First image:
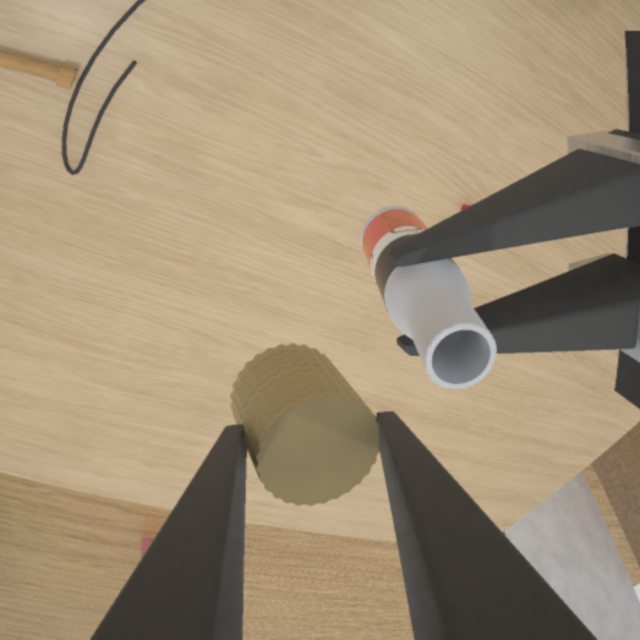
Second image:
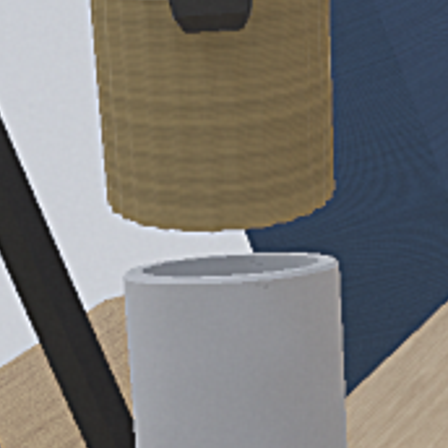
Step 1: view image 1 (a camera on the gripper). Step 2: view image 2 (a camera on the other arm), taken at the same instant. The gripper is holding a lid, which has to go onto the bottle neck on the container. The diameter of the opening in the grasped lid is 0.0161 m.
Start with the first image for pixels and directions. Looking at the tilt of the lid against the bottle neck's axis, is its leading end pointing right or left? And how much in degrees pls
16° left
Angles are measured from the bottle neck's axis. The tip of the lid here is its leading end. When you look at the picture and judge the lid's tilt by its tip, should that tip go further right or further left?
The tip should go further right.
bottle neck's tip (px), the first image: [461, 357]
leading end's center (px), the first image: [285, 394]
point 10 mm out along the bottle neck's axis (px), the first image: [476, 385]
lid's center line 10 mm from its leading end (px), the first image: [302, 422]
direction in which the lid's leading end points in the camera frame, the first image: [-0.27, -0.35, 0.90]
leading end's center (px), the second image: [220, 192]
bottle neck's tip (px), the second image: [230, 264]
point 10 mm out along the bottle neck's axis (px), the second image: [220, 111]
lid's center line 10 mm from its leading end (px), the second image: [214, 84]
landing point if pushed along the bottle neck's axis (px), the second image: [222, 224]
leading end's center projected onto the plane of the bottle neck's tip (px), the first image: [285, 386]
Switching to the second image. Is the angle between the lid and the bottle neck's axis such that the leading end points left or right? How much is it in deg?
1° left
